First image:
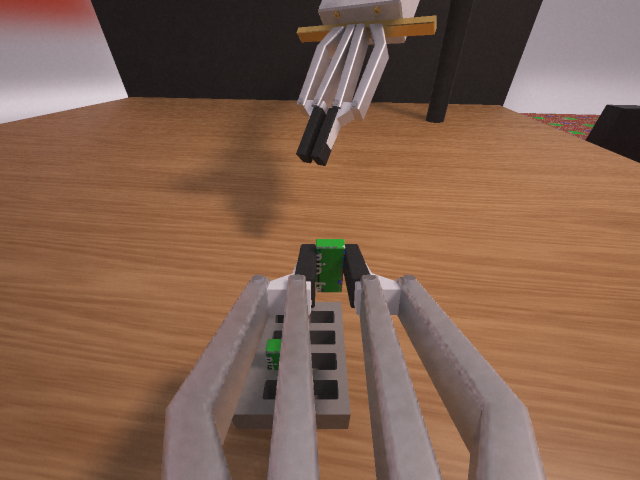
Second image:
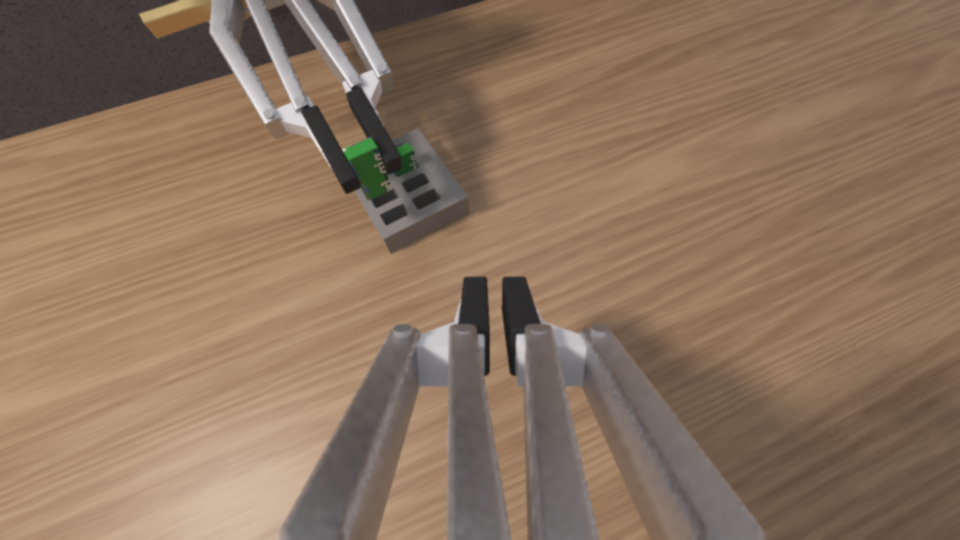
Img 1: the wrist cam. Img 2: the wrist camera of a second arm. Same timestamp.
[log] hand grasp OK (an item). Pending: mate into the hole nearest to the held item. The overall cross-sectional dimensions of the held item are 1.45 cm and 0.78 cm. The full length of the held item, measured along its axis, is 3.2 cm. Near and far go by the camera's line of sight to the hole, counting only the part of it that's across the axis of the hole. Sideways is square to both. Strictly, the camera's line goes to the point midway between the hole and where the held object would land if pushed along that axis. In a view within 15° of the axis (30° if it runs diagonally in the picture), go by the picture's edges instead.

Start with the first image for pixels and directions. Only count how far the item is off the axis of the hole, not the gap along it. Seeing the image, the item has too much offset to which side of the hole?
The right
